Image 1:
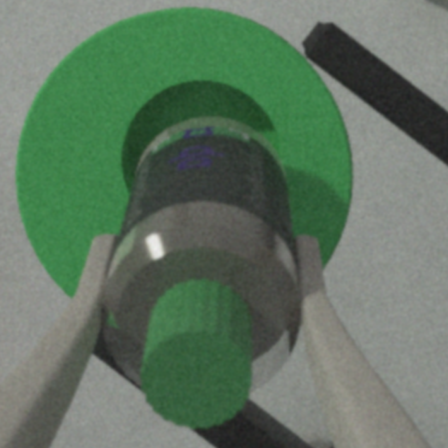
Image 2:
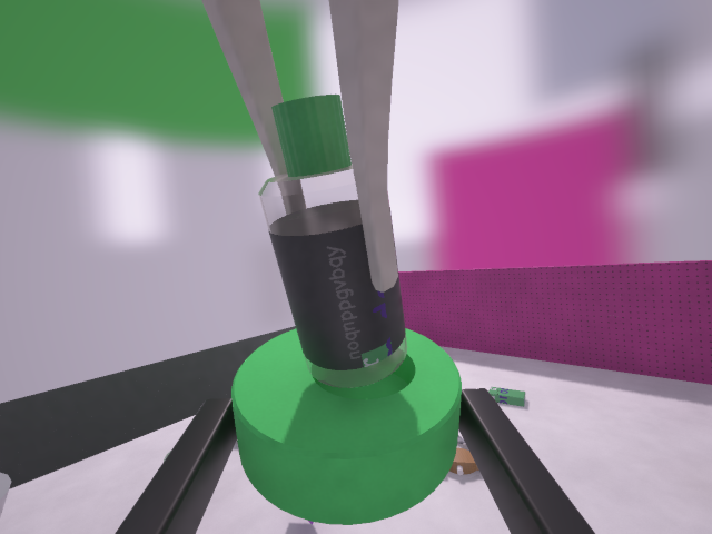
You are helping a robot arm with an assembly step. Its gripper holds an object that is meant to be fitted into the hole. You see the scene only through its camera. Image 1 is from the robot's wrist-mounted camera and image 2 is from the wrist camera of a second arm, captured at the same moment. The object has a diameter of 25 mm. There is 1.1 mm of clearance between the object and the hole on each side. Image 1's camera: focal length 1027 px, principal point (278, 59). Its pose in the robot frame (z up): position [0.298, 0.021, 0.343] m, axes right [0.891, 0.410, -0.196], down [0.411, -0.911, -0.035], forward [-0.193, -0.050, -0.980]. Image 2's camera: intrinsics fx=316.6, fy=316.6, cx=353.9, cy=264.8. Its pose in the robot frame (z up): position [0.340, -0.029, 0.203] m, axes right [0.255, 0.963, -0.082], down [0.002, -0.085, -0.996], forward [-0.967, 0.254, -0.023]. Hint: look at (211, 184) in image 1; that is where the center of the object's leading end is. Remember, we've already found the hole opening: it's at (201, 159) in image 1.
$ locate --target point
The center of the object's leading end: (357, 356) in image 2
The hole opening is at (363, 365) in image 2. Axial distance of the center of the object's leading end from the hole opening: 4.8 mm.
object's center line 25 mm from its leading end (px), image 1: (206, 251)
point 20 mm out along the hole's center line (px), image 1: (194, 181)
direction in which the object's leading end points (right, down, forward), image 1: [-0.03, -0.27, 0.96]
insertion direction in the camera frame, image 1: [-0.02, -0.07, 1.00]
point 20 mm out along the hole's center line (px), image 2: (362, 293)
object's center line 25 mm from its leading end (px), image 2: (339, 264)
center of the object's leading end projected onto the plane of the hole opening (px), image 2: (357, 373)
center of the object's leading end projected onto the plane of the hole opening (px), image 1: (212, 179)
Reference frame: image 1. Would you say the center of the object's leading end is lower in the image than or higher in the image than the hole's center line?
lower
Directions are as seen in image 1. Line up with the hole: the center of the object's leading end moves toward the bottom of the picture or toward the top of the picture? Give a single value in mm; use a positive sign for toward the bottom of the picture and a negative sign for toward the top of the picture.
-3
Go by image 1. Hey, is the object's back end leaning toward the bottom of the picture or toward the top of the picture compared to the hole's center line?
down
